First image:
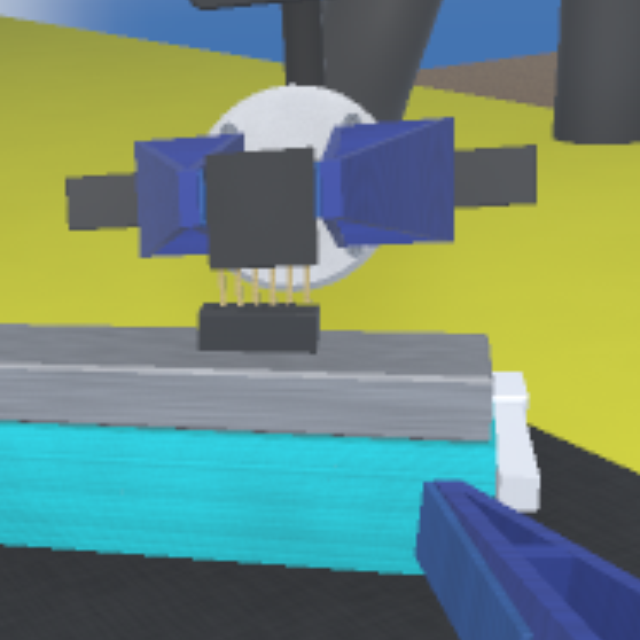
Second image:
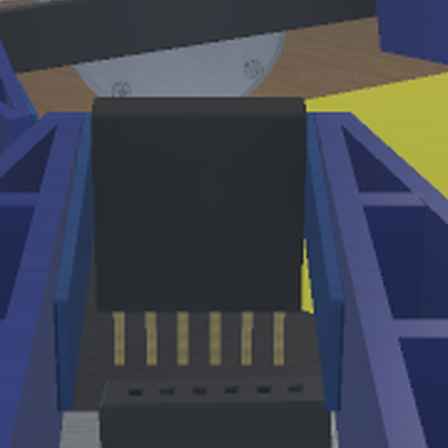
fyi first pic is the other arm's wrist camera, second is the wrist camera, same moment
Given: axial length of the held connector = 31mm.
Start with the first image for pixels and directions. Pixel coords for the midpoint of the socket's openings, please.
(258, 307)
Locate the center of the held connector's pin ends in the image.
(265, 304)
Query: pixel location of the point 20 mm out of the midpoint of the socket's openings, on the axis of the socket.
(257, 214)
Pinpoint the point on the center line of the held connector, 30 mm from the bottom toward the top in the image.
(259, 157)
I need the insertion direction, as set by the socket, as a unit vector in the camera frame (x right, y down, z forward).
[0.07, 0.92, 0.38]
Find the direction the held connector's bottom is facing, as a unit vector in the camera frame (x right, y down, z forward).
[0.06, 0.98, 0.17]
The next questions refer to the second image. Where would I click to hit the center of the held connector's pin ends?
(199, 362)
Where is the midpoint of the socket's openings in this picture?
(215, 390)
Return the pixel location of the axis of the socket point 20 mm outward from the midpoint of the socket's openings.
(207, 212)
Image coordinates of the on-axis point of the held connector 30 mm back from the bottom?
(199, 117)
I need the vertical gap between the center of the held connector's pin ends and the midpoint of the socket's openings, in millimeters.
1.9 mm
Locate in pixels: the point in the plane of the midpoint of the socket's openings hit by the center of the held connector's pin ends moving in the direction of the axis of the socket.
(199, 378)
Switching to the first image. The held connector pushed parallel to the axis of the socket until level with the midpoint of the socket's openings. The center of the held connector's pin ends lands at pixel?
(265, 312)
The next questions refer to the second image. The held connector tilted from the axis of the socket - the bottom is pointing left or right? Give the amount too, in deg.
Left, 2 degrees
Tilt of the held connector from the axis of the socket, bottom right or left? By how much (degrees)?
Left, 2 degrees
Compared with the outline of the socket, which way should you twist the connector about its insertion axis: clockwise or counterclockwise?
Twist it clockwise.
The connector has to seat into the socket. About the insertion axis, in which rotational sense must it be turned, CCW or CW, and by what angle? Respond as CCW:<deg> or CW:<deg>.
CW:3
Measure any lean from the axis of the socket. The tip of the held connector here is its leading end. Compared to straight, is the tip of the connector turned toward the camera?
No
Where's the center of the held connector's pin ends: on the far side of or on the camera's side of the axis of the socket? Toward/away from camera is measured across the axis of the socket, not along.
Far side
